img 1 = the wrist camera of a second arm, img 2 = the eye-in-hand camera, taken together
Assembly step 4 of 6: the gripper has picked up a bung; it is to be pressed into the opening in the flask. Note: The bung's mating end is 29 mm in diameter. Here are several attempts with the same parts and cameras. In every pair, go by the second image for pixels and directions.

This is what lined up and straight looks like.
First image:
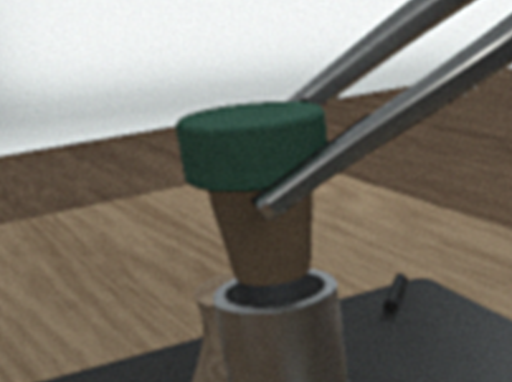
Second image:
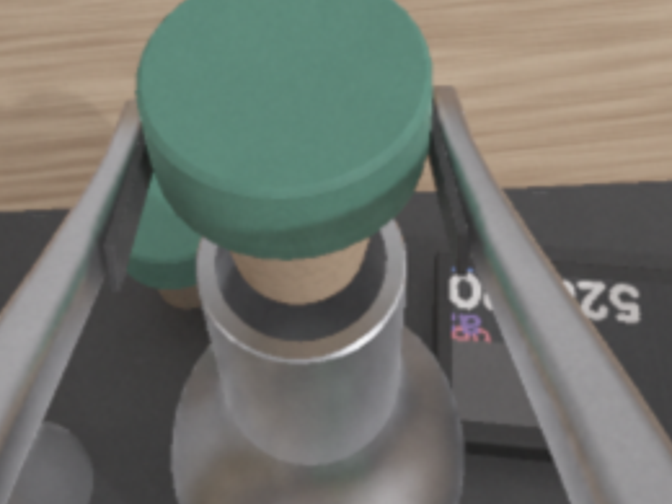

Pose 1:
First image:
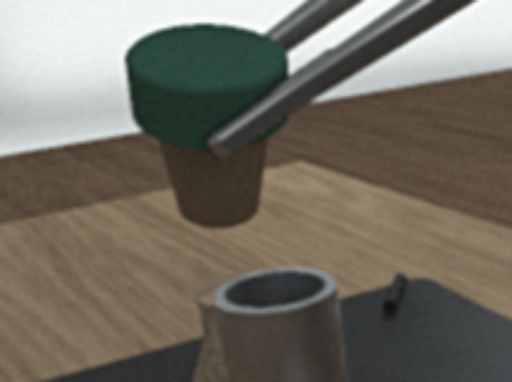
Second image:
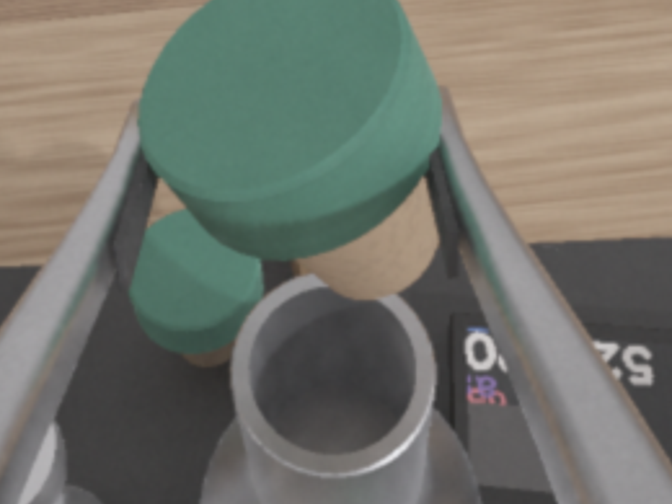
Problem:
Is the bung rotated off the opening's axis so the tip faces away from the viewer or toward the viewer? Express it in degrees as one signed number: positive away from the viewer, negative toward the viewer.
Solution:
-0.6

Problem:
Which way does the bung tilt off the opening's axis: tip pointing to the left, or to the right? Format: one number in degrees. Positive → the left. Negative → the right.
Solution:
-19.0

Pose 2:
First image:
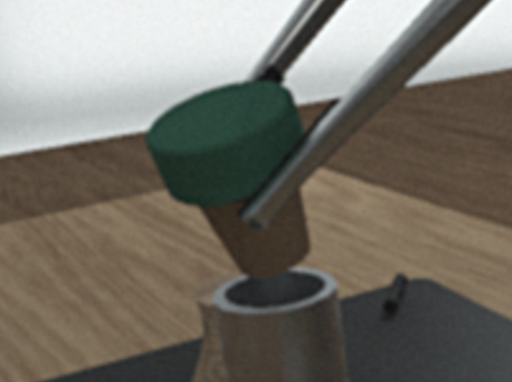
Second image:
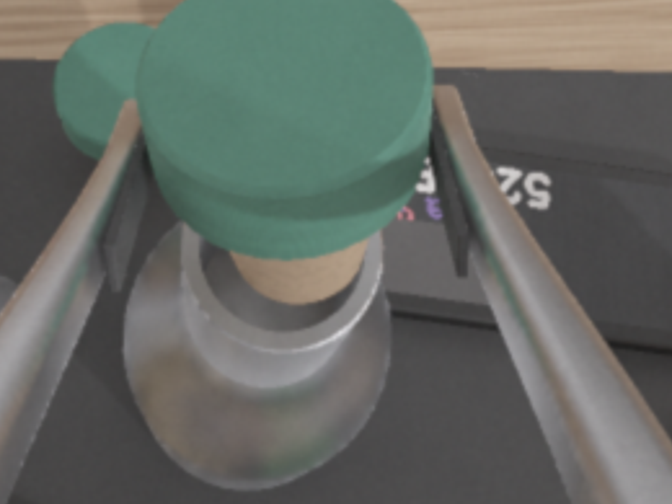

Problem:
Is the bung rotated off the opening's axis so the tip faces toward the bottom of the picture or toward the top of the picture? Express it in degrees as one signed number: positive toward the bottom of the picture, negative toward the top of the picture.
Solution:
+15.3

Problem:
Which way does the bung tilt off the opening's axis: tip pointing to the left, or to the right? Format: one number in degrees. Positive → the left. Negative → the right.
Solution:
-7.5

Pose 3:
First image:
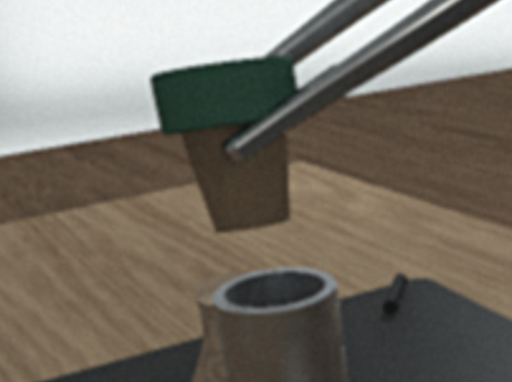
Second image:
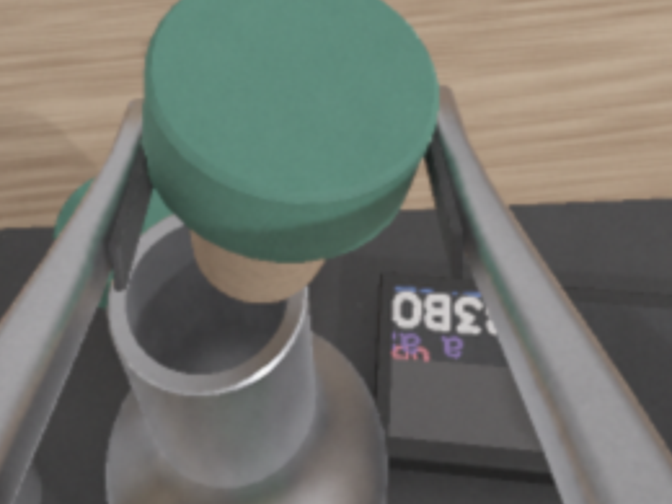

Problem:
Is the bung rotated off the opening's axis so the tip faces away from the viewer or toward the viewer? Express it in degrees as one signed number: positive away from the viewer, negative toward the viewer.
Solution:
+3.0

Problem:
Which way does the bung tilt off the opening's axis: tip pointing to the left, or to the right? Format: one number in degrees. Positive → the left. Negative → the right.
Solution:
+10.2

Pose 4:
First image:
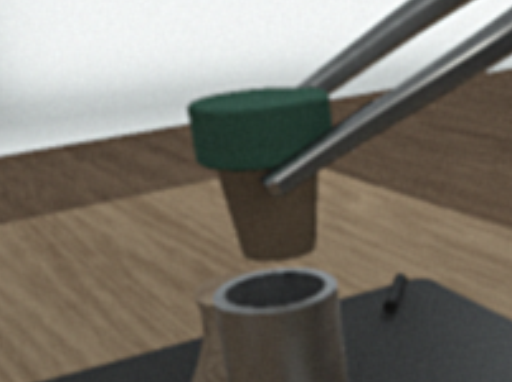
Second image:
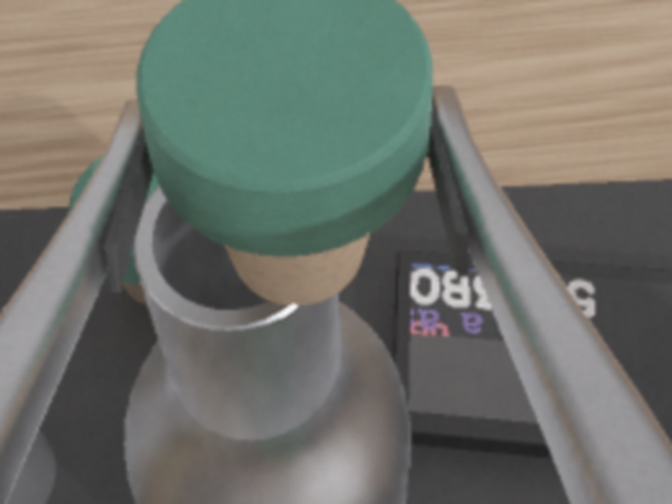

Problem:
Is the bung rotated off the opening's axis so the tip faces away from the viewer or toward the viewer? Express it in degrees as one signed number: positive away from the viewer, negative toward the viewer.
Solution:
+0.1

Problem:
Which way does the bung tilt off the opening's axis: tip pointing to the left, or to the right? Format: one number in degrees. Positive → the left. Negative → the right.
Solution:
+0.4

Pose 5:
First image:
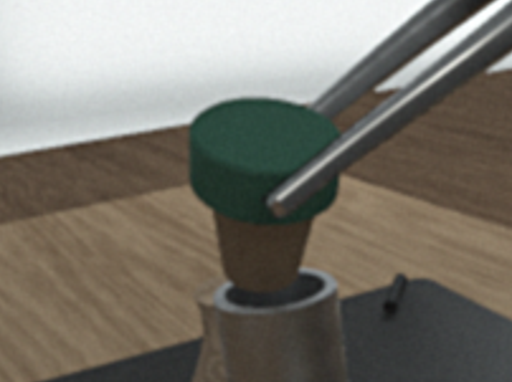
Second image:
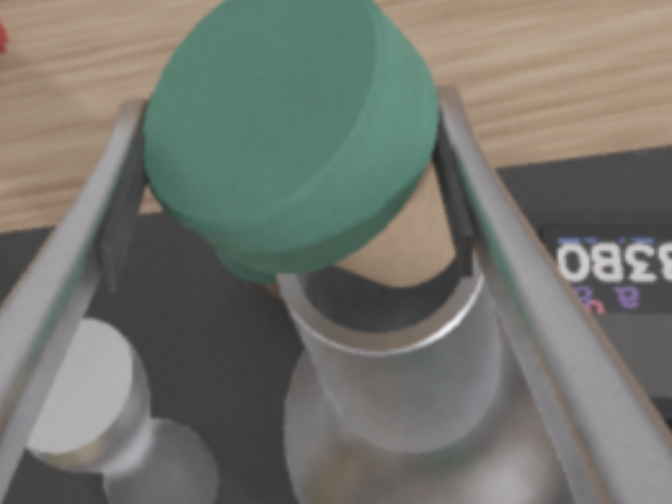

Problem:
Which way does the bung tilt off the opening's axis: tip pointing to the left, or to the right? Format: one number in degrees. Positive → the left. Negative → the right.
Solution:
-21.1
